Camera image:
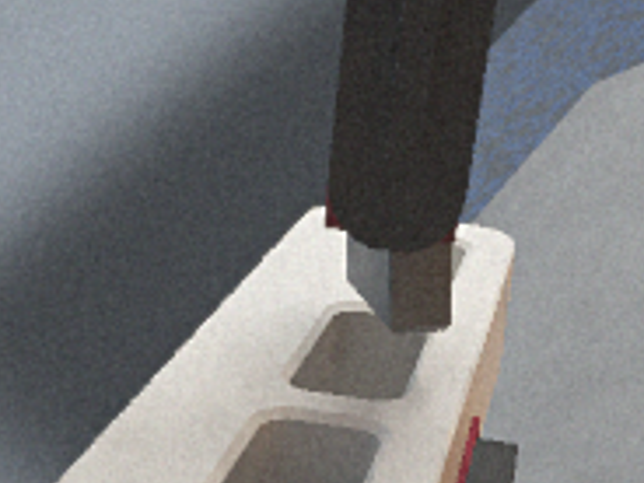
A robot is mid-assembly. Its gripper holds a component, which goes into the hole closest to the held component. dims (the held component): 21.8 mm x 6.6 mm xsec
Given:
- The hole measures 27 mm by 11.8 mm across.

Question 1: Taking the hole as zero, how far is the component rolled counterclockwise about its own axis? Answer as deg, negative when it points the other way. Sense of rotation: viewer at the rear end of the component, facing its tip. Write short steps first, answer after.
Across its tip, its midline runs from [371, 309] to [420, 307]
Matched to the hole, that would run from [371, 307] to [420, 309]
So it's rolled about 23° counterclockwise
Answer: 23
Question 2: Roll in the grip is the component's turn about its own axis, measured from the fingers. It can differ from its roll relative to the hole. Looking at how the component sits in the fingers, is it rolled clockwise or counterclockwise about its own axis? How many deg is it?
Counterclockwise, 13°
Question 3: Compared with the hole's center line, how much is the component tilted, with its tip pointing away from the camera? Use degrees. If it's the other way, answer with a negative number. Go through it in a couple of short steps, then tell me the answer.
If it were straight, the component would be seen about 70° from end-on
It's seen about 75° from end-on
Its rear end leans 75 - 70 = 5° away from the camera, so its tip points toward the camera
Answer: -5
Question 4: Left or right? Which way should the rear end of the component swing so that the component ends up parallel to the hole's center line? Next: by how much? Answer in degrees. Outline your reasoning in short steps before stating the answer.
Tip at [396, 308]
10 mm back along its center line: [396, 218]
If it were straight, that would be at [404, 221]
The difference has a component of 8.3 px left
At about 9.4 px/mm, that's 8.3 / 9.4 = 0.9 mm
Its rear end leans asin(0.9 / 10) = 5° that way, so its tip points right
Answer: Right, 5°
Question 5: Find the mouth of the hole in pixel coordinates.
[365, 346]
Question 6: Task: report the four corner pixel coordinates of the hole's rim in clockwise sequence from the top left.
[338, 300], [436, 315], [397, 400], [282, 383]
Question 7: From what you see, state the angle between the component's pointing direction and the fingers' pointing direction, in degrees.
8°
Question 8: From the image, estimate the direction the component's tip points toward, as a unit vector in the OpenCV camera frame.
[-0.05, 0.96, 0.27]
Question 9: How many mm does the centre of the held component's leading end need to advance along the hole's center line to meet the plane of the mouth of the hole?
4.9 mm
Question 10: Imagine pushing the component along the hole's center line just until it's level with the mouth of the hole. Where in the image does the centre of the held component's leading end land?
[392, 349]
